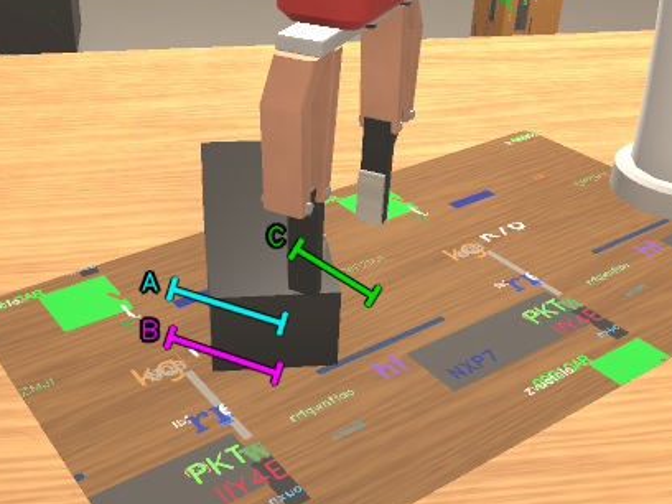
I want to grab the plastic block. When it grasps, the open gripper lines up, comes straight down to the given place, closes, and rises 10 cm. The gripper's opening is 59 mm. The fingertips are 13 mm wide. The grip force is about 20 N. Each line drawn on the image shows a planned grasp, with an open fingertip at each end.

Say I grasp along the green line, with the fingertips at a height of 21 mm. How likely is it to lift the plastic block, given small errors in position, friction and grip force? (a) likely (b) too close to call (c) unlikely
c
